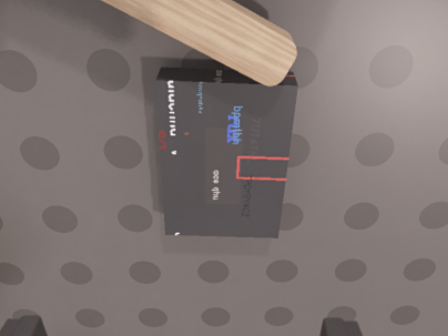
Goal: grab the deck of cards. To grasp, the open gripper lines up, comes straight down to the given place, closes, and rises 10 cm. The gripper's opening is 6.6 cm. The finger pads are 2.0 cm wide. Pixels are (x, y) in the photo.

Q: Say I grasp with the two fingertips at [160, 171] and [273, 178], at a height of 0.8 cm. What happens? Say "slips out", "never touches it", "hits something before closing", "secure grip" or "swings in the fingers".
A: hits something before closing
